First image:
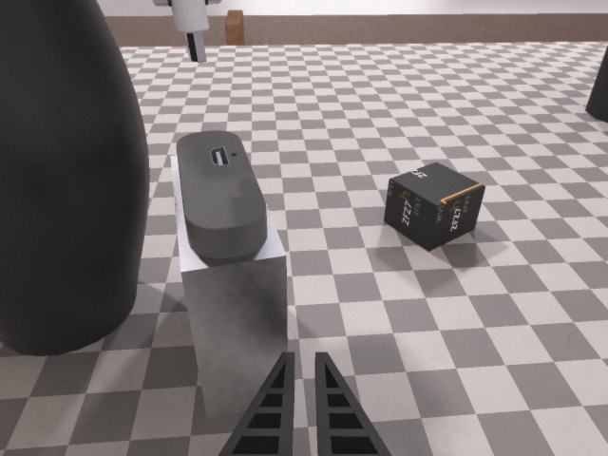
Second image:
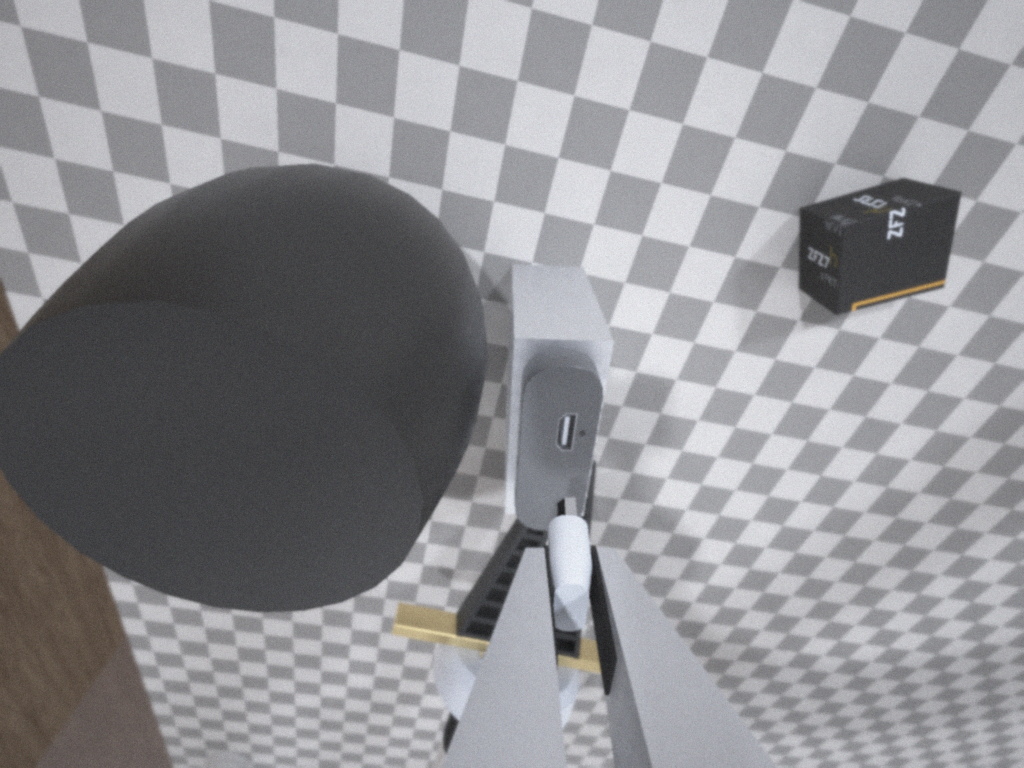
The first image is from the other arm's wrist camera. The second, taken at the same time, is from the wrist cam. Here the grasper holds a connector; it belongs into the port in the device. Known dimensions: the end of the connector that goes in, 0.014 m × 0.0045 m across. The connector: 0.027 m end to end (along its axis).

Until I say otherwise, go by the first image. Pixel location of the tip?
(197,58)

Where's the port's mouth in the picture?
(219,156)

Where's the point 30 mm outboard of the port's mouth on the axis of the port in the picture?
(210,73)

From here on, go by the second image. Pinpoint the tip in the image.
(564,517)

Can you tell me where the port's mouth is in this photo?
(565,432)

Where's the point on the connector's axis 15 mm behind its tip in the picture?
(567,563)

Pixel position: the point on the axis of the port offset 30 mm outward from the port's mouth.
(577,501)

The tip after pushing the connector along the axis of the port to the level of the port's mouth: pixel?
(553,433)

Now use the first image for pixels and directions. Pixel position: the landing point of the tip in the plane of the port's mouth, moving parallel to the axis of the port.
(208,158)

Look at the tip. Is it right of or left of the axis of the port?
left

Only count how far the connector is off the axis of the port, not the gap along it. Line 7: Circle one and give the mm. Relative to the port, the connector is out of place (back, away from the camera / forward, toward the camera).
Forward, toward the camera, 0.7 mm

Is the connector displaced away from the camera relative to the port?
No

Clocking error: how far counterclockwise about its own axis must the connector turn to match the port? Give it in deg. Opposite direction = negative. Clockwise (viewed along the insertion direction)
-2

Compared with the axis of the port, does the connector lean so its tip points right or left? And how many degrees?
4 deg right

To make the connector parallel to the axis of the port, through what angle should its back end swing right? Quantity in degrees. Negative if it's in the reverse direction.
4
